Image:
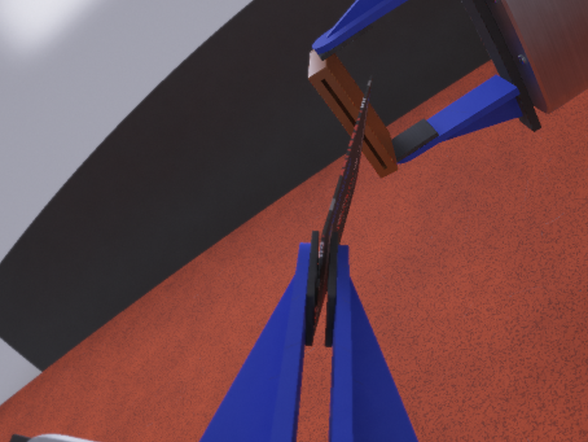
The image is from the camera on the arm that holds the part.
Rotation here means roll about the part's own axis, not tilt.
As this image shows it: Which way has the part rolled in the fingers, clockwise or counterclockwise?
clockwise
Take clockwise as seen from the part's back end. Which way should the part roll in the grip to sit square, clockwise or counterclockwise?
counterclockwise
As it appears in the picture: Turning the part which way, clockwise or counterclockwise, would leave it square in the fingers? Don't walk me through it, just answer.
counterclockwise
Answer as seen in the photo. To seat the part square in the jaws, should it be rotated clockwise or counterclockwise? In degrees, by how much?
counterclockwise, 2°
